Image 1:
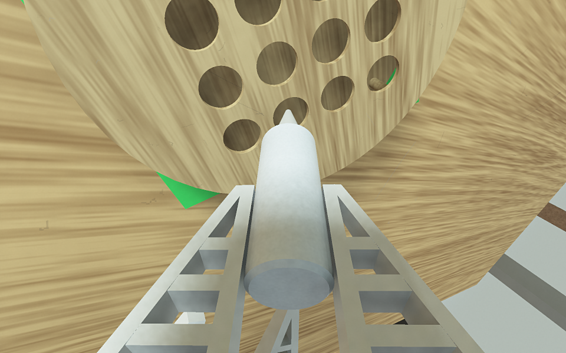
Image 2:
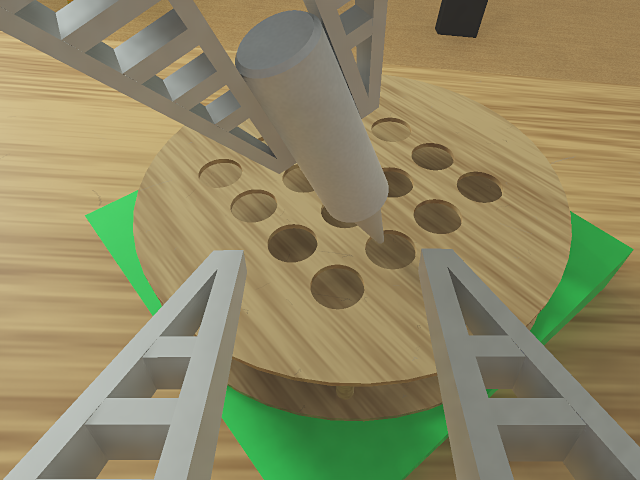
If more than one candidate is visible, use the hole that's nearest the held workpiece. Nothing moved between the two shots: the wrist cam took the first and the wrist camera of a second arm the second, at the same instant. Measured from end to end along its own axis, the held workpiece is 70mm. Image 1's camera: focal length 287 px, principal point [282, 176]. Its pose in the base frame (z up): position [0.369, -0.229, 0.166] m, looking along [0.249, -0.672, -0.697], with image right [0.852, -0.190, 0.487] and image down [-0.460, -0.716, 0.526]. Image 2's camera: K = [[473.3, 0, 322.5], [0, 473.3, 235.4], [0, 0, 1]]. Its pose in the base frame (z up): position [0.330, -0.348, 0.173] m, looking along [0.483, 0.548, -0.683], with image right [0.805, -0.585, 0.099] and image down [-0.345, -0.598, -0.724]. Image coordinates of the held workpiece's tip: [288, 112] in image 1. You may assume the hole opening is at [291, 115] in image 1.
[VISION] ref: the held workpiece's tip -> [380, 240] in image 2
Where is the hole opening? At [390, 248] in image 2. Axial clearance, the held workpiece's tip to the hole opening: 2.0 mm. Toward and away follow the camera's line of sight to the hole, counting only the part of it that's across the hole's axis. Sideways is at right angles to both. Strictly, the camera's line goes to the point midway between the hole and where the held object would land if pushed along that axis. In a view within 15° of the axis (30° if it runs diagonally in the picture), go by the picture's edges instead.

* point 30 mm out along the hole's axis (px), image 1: [328, 158]
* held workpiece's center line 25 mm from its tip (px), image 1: [288, 150]
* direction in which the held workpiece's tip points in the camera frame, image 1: [0.01, -0.63, 0.77]
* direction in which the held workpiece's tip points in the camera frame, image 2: [0.35, 0.50, 0.79]
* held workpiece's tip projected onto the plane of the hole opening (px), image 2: [379, 244]
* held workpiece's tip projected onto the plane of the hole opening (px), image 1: [286, 109]
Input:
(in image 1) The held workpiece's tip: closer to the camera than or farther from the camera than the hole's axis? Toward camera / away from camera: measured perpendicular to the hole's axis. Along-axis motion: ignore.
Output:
closer
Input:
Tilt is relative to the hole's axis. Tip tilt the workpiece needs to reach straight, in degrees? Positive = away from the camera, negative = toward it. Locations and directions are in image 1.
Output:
-14°
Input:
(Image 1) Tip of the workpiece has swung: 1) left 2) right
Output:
2
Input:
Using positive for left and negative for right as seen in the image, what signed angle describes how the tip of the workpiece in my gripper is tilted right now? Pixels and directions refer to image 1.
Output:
-17°
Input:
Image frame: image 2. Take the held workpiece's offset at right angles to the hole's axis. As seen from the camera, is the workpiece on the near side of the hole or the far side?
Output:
far
